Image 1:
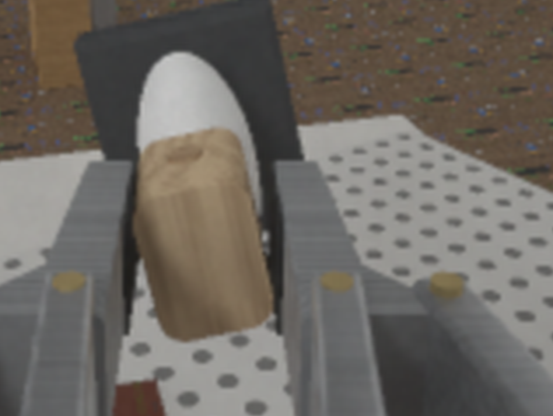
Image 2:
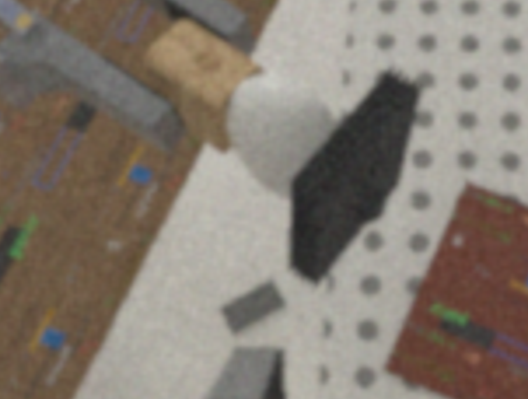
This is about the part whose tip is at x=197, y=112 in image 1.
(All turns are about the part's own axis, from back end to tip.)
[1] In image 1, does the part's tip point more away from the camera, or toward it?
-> Away
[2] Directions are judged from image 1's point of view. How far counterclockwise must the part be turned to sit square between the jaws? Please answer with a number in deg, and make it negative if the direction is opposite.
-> -13
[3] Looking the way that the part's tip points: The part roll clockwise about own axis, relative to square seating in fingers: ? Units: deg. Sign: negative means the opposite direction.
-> -13
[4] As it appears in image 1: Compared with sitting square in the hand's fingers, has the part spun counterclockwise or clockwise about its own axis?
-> Counterclockwise
